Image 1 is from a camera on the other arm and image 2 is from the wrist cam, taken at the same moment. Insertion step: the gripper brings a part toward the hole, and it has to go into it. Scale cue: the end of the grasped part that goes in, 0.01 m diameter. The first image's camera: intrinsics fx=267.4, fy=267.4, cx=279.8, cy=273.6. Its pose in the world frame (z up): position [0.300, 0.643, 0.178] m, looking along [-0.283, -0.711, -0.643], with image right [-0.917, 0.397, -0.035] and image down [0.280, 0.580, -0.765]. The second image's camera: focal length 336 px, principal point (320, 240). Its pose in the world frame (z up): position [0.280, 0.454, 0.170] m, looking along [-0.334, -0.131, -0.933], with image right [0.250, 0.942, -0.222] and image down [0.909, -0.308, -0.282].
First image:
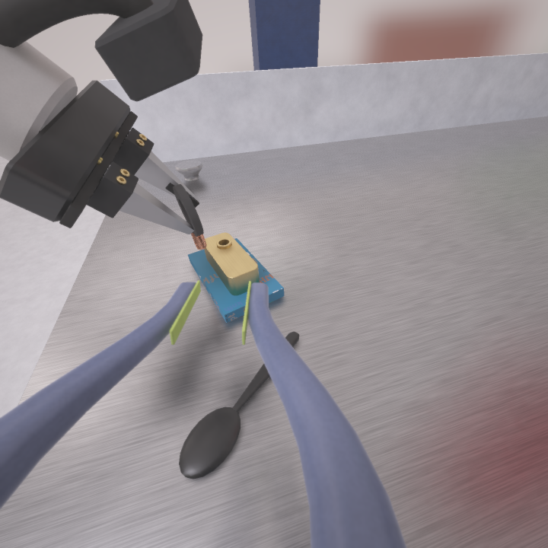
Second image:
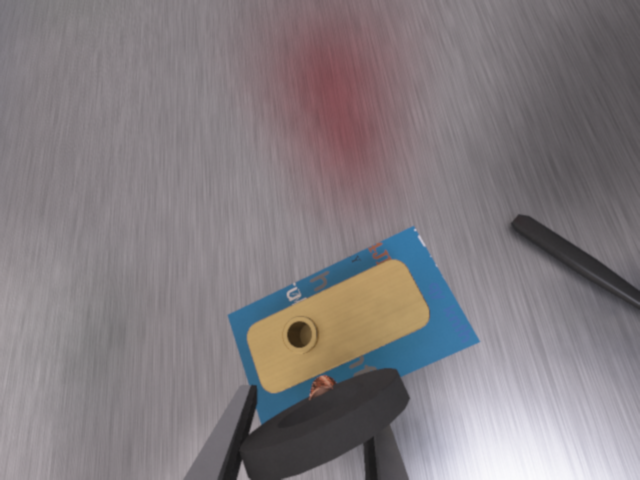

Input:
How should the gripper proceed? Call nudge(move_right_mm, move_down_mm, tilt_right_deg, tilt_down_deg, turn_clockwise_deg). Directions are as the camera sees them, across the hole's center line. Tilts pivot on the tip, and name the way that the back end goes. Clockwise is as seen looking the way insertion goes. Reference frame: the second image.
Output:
nudge(-11.5, -19.5, -12, -1, 0)
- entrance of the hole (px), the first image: (223, 242)
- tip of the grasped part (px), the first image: (201, 246)
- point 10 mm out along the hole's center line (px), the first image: (222, 233)
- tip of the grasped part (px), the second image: (324, 389)
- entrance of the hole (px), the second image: (299, 334)
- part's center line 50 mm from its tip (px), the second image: (326, 425)
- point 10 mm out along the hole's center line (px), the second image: (292, 333)
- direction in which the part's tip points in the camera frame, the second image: [0.01, 0.27, 0.96]
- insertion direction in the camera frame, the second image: [0.22, 0.28, 0.93]
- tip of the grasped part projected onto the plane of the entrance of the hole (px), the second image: (327, 387)
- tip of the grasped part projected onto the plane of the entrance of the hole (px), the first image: (202, 251)
